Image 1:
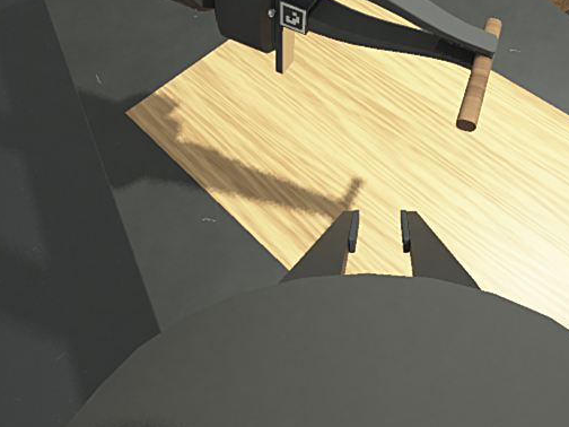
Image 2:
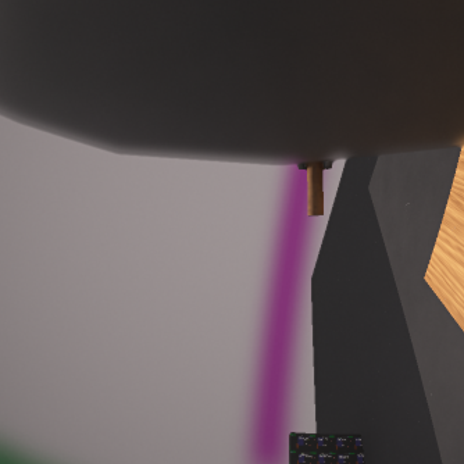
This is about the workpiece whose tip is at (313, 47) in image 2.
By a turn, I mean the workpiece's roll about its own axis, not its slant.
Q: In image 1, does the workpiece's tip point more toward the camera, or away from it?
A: toward

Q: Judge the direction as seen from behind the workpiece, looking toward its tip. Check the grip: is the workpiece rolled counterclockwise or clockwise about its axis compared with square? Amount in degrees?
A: 9 deg clockwise

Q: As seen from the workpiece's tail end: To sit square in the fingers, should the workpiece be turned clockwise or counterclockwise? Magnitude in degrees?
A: 9 deg counterclockwise
